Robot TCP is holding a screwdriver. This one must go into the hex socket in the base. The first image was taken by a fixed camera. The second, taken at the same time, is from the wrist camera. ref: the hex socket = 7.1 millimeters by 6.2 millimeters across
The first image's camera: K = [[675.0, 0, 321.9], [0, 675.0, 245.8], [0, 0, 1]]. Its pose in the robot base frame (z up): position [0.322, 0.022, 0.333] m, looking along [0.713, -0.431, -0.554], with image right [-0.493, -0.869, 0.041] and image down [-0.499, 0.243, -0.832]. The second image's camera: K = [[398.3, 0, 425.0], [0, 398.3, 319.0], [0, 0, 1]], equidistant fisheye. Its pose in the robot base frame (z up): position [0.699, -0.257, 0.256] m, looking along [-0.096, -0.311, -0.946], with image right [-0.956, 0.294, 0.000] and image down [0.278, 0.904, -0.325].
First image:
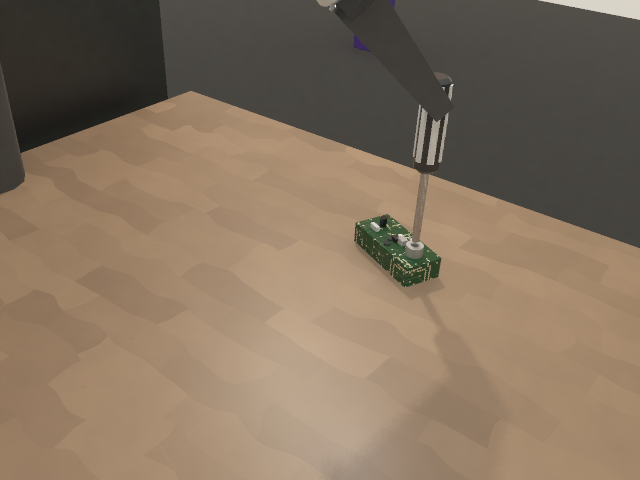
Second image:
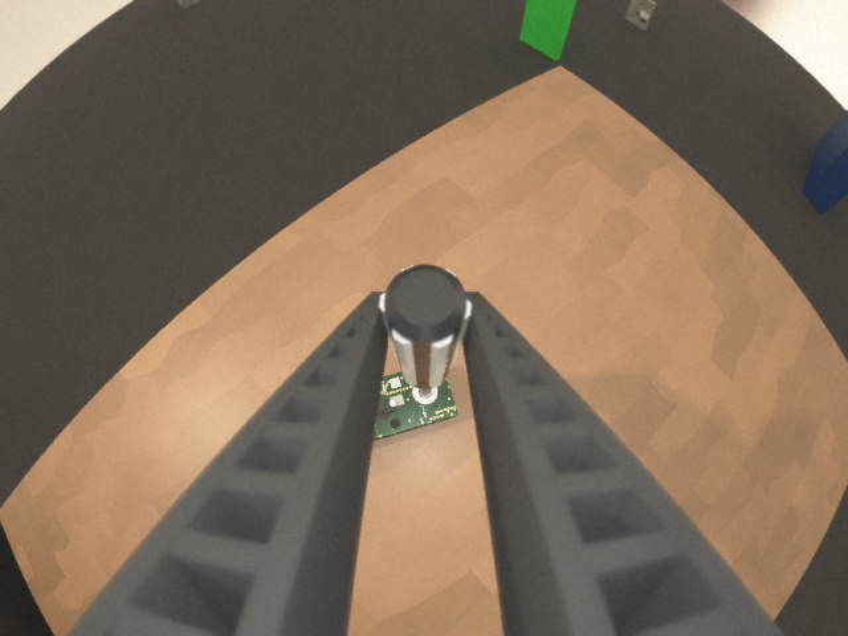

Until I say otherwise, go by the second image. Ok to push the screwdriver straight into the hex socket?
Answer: Yes. It's lined up and straight, so slide it straight in.

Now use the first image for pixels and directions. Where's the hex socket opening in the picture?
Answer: (414, 244)

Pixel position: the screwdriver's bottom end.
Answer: (415, 241)

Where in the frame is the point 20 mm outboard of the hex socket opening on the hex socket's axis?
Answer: (417, 224)

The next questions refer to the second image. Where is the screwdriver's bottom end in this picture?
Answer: (425, 390)

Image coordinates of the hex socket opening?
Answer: (425, 391)

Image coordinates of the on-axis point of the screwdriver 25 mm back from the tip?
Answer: (425, 383)

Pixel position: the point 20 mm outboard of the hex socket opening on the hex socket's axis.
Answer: (425, 386)

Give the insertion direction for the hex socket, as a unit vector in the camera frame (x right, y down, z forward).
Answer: [0.00, 0.33, 0.95]

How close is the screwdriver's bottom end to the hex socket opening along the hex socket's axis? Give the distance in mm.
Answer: 4 mm

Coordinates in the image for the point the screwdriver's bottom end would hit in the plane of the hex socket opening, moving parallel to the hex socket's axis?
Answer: (425, 391)

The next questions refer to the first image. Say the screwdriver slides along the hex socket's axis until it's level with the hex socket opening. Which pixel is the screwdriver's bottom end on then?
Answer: (414, 244)
